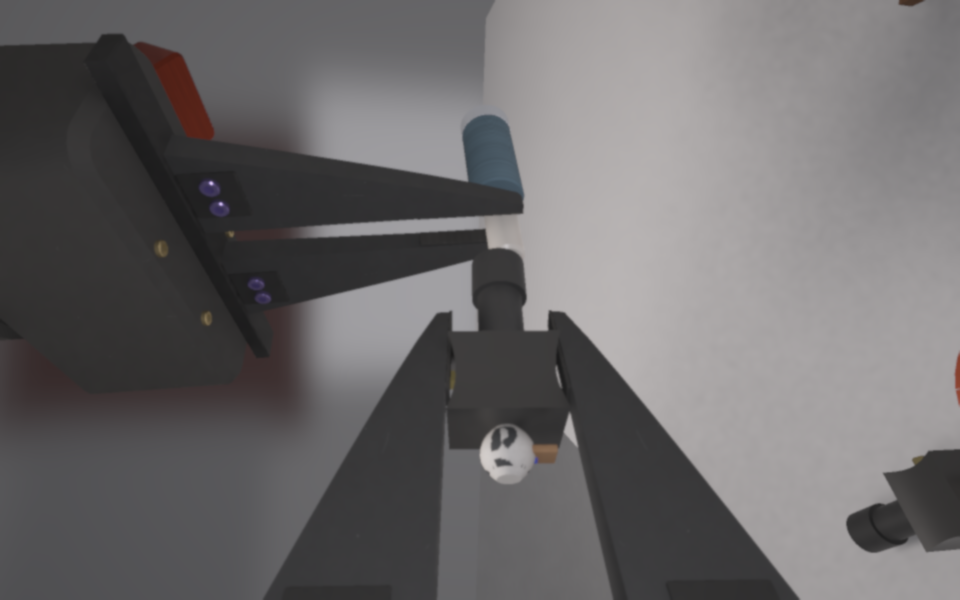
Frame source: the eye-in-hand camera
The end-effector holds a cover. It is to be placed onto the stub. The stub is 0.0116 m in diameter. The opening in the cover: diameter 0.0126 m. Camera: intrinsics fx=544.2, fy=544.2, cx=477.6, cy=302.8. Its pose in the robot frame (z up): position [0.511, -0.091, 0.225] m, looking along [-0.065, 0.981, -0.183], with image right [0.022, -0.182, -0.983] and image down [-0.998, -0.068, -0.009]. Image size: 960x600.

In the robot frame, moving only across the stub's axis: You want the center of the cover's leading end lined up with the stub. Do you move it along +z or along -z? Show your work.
Move right ≈ 3.8 mm, along [0.19, -0.22, -0.96]
Move to the far side ≈ 0.5 mm, along [-0.64, 0.71, -0.29]
z: 3.8 × -0.96 + 0.5 × -0.29 = -3.8 mm
Final answer: -z
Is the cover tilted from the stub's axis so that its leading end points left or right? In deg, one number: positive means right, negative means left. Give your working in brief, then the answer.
Leading end at (497,265)
50 mm back along its center line: (504,401)
If it were straight, that would be at (519,404)
The difference has a component of 14.1 px left
At about 3.73 px/mm, that's 14.1 / 3.73 = 3.8 mm
Its tail end leans asin(3.8 / 50) = 4° that way, so its leading end points right
Final answer: 4
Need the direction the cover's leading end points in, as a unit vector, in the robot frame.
[0.73, 0.68, -0.09]
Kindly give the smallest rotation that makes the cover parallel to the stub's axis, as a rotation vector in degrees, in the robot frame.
[3, -4, -1]
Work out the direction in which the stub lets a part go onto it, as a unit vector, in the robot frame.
[0.75, 0.67, -0.01]
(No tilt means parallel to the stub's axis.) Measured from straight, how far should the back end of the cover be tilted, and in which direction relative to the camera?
3°, away from the camera
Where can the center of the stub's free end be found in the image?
(508,258)
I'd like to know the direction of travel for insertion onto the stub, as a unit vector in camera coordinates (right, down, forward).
[-0.10, -0.79, 0.61]
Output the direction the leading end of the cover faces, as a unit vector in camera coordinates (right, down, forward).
[-0.02, -0.77, 0.64]
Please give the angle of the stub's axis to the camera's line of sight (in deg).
48
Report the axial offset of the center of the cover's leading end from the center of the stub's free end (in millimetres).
2.7
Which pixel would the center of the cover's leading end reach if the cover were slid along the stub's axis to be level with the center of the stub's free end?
(496,259)
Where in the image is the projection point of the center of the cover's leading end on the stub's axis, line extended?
(509,264)
